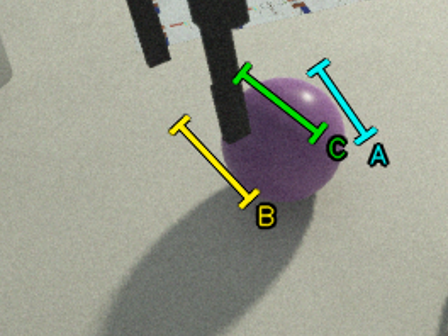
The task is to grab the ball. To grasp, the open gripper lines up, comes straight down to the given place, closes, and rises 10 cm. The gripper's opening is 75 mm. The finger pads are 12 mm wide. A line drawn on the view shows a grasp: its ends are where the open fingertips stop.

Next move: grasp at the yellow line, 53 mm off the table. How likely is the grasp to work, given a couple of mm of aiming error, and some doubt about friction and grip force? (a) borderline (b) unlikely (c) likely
b
